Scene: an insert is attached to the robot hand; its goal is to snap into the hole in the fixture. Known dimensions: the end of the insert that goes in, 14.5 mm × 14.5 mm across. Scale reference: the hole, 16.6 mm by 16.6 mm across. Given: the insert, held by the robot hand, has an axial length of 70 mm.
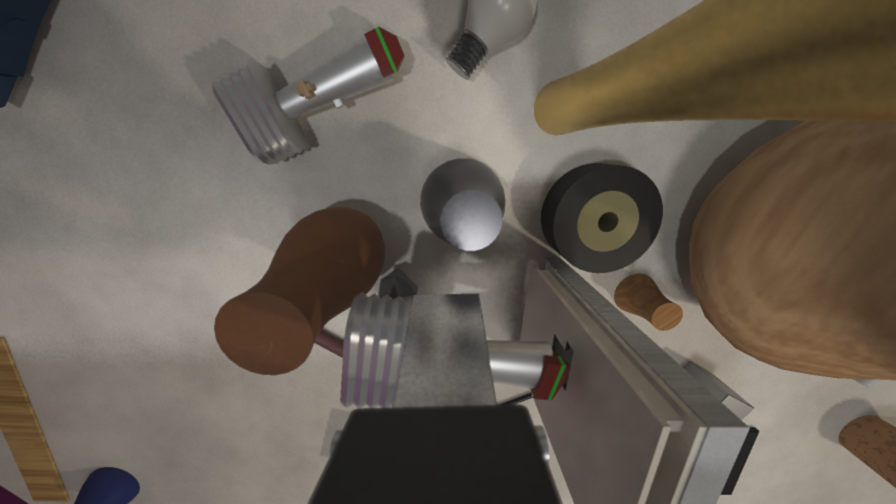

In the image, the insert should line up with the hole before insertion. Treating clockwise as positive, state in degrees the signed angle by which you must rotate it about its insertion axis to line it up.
-6°
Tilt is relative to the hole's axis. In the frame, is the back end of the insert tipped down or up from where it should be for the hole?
up
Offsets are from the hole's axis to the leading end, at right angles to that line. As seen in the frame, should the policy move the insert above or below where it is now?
Above
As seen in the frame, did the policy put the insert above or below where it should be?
Below
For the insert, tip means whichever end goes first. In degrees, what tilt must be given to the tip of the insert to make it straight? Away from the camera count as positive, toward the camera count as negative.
-7°
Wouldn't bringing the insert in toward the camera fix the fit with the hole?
No
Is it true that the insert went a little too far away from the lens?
No
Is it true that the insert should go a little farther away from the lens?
Yes
